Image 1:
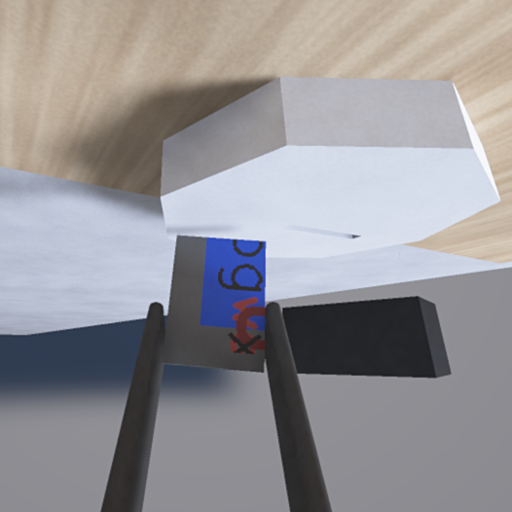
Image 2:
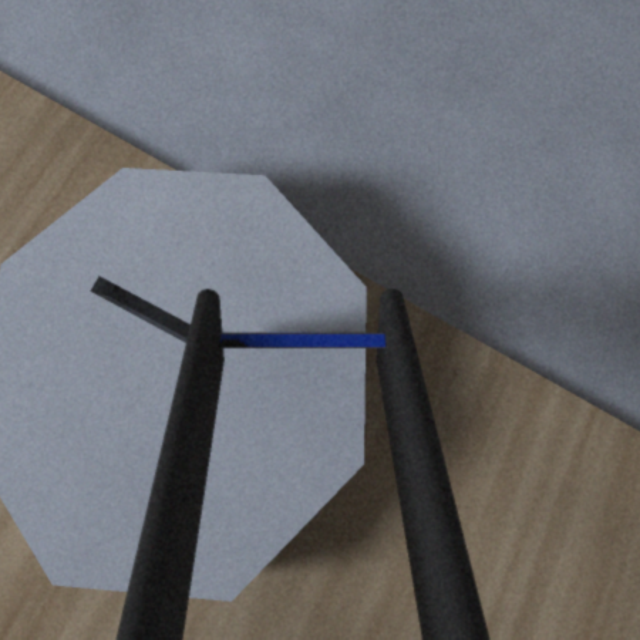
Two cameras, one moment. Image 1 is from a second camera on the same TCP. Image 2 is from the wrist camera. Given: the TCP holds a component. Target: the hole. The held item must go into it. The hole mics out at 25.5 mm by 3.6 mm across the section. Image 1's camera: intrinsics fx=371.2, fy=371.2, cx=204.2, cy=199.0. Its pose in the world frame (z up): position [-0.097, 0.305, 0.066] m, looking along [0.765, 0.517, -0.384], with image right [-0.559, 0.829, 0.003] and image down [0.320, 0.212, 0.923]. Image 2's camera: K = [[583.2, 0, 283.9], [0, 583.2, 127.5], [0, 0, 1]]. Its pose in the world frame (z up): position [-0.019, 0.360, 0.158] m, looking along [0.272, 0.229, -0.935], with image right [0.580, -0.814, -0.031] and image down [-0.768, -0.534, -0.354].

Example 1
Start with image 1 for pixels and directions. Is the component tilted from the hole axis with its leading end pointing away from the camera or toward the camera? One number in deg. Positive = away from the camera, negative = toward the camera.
2
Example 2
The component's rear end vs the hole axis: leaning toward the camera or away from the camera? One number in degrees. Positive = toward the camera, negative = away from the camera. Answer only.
2
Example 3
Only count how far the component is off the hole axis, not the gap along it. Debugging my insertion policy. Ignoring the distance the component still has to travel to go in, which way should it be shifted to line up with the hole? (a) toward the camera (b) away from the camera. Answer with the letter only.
b
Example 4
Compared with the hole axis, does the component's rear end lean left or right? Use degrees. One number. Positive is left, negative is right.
4
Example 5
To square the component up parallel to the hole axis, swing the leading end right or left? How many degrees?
4° left
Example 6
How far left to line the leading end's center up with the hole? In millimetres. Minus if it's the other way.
-28
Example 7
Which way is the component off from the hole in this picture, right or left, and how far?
Left, 28 mm
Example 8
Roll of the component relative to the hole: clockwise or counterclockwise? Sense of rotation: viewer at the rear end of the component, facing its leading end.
Counterclockwise
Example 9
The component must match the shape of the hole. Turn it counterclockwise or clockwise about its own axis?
Clockwise
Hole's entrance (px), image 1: (323, 232)
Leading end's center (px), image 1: (221, 239)
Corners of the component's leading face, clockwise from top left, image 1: (176, 234), (266, 240), (265, 243), (177, 237)
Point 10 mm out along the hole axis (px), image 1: (328, 267)
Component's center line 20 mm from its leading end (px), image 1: (216, 315)
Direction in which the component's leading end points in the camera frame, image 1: [0.08, -0.91, 0.41]
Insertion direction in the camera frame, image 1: [0.00, -0.92, 0.38]
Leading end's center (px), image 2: (289, 337)
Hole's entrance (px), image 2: (146, 311)
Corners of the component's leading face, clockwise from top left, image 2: (228, 331), (350, 331), (351, 343), (228, 343)
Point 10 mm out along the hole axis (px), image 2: (133, 308)
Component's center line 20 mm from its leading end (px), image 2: (297, 339)
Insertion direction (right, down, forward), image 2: [0.03, 0.35, 0.93]
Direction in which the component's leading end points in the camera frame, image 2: [-0.05, 0.33, 0.94]
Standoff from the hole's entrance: 3 mm
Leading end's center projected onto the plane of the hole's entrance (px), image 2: (290, 337)
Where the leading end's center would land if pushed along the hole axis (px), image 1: (220, 227)
